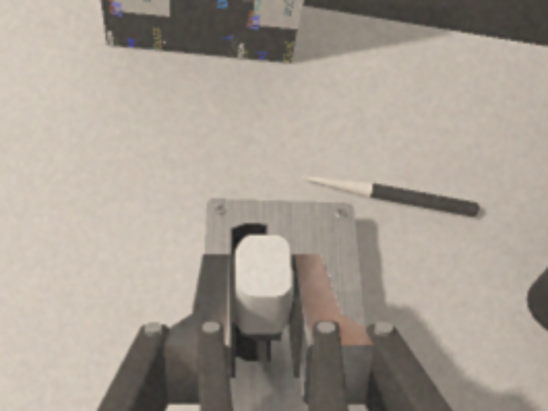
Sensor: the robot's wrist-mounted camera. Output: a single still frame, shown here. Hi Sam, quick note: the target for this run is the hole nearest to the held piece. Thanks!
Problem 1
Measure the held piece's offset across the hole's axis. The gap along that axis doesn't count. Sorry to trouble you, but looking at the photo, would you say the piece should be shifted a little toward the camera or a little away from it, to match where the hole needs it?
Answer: toward
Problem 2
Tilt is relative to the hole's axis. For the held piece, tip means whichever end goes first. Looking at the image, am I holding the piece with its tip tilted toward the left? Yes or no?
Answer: No
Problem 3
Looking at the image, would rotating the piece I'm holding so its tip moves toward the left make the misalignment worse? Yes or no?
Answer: No
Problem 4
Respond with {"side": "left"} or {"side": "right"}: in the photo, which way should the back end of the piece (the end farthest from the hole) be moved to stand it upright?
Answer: {"side": "right"}
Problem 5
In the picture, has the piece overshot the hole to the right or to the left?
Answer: It has overshot to the right.
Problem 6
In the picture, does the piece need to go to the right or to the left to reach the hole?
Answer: It needs to go to the left.
